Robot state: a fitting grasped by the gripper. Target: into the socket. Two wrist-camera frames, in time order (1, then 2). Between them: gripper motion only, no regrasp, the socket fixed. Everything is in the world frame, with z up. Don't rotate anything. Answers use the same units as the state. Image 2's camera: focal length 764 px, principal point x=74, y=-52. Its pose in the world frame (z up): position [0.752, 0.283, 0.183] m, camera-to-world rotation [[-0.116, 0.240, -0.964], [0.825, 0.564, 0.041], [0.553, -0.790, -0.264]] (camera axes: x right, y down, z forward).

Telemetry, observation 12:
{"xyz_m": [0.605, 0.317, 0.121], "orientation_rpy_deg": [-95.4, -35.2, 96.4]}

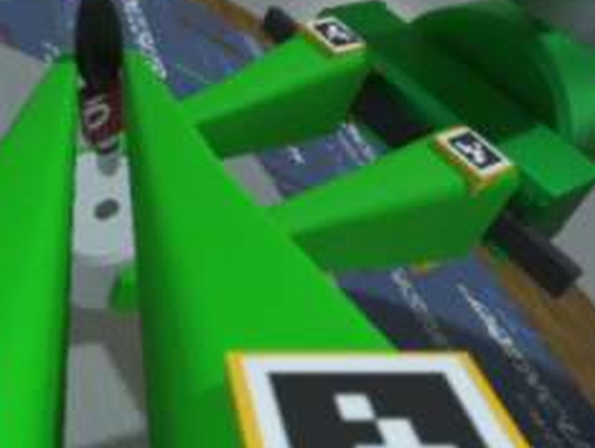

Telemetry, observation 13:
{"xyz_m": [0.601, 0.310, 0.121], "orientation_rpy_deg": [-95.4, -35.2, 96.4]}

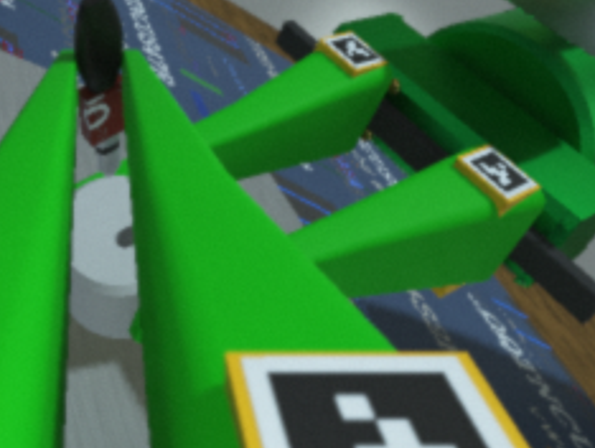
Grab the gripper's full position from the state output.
[0.601, 0.310, 0.121]

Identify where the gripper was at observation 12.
[0.605, 0.317, 0.121]

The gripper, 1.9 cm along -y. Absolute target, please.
[0.601, 0.291, 0.121]

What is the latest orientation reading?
[-95.4, -35.2, 96.4]
